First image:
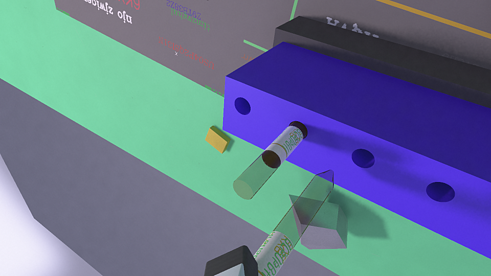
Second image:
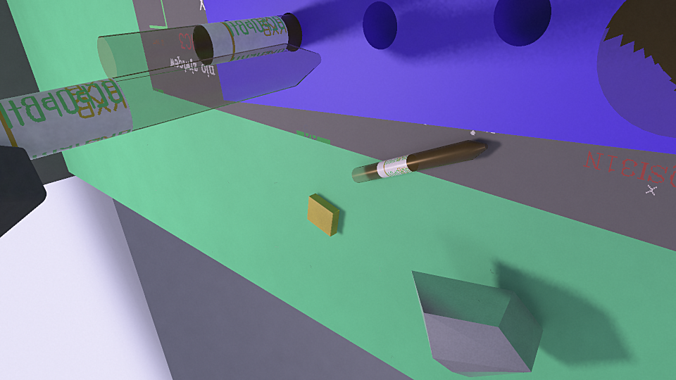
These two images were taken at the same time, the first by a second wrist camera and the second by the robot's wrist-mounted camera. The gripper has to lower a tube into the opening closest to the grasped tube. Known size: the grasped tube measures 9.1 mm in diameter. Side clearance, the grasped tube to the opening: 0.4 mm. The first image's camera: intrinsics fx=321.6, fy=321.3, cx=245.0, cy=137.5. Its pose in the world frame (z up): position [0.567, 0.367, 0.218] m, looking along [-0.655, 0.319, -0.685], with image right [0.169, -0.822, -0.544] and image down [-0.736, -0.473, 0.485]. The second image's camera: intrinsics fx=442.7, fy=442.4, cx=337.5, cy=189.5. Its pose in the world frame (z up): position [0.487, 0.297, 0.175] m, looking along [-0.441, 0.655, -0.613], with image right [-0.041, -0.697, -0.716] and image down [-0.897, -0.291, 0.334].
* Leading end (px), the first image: (331, 171)
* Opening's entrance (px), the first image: (362, 158)
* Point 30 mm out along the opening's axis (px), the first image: (339, 200)
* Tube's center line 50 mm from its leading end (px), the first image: (271, 255)
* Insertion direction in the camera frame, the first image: [0.54, -0.48, 0.68]
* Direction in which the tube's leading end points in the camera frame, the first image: [0.57, -0.49, 0.65]
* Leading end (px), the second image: (317, 58)
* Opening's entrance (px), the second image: (379, 26)
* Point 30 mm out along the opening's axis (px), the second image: (268, 44)
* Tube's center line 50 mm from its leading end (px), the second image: (76, 115)
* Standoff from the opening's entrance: 10.9 mm
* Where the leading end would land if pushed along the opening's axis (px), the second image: (351, 51)
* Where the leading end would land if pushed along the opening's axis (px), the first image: (339, 158)
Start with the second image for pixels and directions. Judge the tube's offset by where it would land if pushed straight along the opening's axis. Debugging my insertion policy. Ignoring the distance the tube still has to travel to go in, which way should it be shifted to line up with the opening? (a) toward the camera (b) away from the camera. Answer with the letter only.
a
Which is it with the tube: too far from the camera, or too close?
Too far from the camera, 9.7 mm.
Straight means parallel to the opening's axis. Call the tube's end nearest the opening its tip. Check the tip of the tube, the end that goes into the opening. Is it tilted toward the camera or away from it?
Toward the camera
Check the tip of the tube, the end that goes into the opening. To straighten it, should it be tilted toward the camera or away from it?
Away from it
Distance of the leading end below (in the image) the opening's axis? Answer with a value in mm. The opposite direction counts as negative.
4.4
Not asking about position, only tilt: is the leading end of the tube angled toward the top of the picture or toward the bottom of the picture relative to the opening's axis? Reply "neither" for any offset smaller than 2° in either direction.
neither
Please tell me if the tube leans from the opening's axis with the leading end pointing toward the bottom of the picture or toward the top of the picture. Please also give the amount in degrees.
Up, 1°
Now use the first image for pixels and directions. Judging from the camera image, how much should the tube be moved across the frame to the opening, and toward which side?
8.5 mm toward the right
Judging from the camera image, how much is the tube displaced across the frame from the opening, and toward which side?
8.5 mm toward the left
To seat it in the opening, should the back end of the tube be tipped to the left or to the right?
right
